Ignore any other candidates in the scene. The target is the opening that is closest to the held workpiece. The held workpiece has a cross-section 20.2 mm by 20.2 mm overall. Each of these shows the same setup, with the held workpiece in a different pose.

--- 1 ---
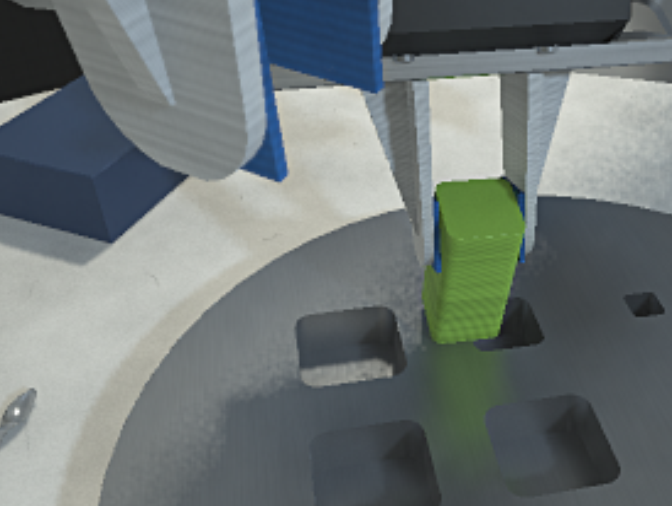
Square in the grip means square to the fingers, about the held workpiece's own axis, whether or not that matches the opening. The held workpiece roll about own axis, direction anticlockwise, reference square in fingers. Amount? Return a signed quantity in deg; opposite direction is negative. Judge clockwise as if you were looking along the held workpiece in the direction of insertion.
-0.2
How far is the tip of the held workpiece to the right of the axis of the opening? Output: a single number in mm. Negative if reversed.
-13
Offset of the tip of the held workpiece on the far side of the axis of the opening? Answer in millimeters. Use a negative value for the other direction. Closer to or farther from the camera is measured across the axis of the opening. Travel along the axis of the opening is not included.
1
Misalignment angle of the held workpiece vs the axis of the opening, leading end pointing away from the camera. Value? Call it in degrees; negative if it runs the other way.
9.8

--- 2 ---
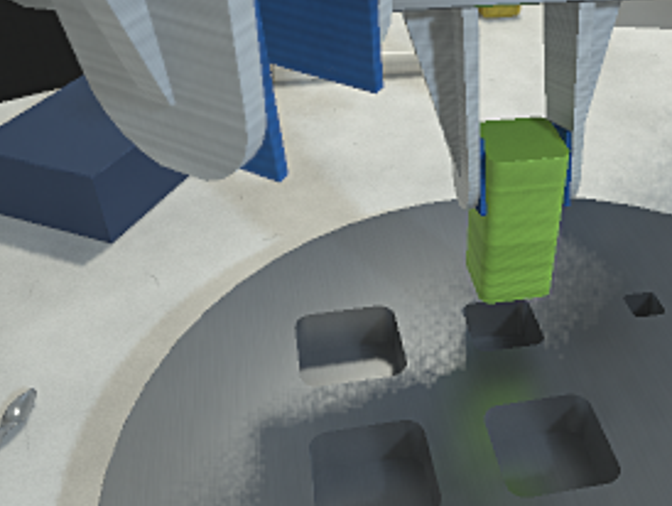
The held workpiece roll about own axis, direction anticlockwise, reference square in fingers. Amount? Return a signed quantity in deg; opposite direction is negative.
0.0
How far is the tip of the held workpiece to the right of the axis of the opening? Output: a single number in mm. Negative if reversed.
0
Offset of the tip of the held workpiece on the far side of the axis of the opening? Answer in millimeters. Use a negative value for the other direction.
0
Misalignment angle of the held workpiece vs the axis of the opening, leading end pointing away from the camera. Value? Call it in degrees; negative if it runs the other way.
0.0

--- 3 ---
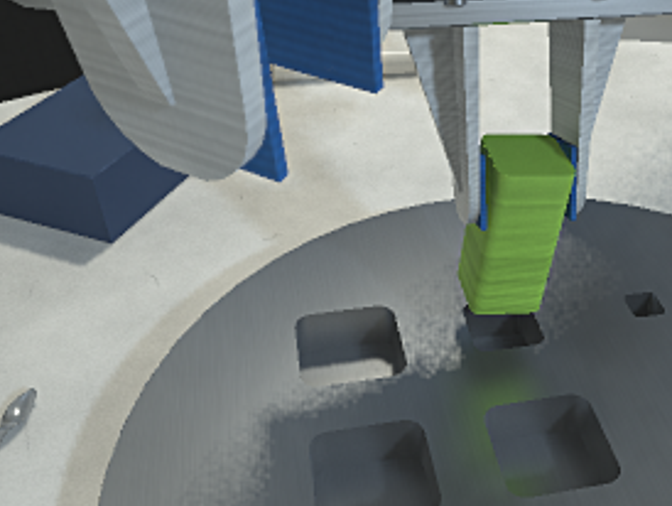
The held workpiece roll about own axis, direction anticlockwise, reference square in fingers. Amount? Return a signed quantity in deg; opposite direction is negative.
0.0
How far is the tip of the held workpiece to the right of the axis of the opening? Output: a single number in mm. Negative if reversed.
-2
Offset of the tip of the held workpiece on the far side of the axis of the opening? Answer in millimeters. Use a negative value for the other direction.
-2
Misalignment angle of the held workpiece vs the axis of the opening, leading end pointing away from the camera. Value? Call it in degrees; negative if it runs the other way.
-2.0
